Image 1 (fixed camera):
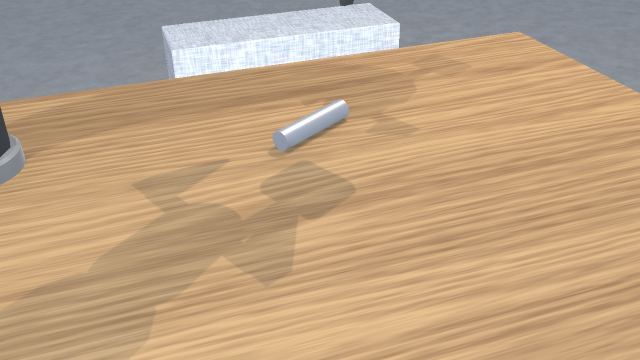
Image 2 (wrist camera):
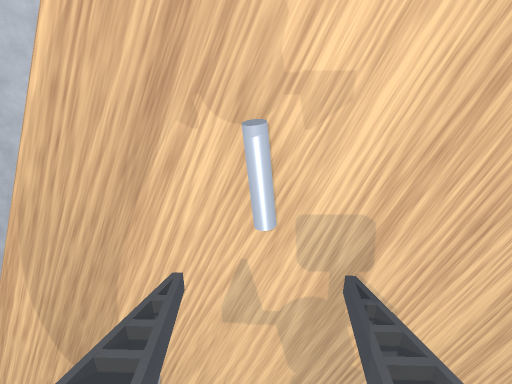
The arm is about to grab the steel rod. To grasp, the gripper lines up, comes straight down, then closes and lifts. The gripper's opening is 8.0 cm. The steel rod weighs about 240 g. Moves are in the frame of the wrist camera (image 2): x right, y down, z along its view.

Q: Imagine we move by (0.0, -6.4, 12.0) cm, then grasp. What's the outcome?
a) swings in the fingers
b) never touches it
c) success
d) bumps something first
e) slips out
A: c

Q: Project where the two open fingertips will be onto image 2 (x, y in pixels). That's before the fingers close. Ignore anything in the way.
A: (213, 169) and (306, 170)

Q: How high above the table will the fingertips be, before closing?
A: 0.5 cm

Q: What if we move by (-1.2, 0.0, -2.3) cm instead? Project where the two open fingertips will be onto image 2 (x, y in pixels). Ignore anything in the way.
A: (145, 294) and (330, 298)

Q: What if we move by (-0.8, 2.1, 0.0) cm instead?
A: (167, 322) and (327, 326)

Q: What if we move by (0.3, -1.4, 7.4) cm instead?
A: (210, 234) and (321, 236)

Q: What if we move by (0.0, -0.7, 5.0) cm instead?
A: (200, 250) and (323, 252)

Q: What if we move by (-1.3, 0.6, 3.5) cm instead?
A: (175, 274) and (307, 277)

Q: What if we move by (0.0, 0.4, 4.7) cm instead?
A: (199, 267) and (324, 270)
